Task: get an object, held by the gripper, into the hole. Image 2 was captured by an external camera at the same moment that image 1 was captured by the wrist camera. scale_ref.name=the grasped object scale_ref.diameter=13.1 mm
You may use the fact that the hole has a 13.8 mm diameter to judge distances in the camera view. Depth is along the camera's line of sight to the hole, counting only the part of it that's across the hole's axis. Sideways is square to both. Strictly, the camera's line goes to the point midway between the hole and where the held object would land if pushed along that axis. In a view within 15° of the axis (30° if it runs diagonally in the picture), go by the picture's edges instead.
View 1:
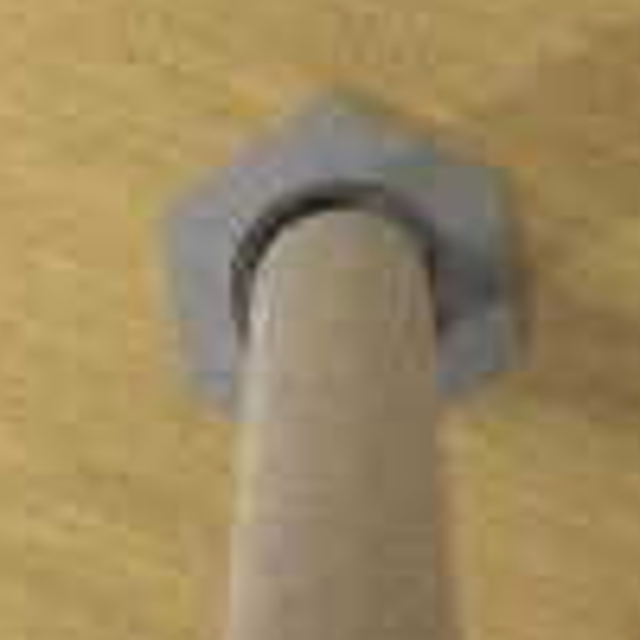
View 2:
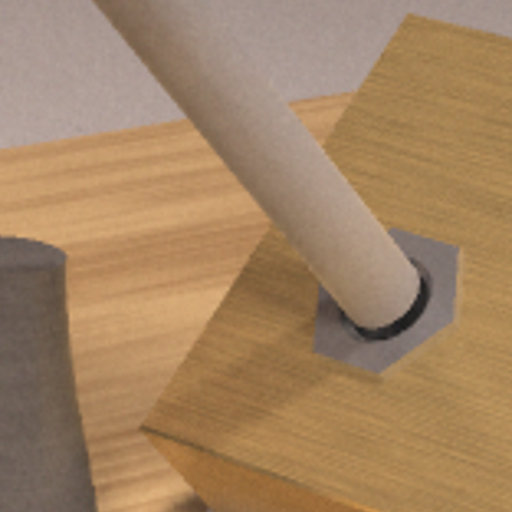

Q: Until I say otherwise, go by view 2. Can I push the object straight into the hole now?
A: Yes. It's lined up and straight, so guide it straight in.
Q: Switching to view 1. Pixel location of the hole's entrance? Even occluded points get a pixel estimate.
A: [342, 288]
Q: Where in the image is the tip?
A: [342, 296]
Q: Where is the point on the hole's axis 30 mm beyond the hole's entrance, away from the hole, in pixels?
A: [340, 421]
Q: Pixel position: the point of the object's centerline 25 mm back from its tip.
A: [343, 406]
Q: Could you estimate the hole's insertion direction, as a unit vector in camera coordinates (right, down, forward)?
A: [-0.08, -0.37, 0.93]
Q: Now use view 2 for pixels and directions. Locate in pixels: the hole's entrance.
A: [385, 299]
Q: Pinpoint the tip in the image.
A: [382, 293]
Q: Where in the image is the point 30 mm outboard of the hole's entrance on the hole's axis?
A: [302, 191]
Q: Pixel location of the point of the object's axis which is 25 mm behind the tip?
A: [312, 204]
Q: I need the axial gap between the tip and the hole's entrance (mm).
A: 1.2
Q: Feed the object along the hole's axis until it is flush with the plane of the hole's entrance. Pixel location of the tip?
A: [385, 298]
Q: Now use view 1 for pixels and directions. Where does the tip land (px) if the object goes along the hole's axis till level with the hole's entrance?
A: [342, 291]
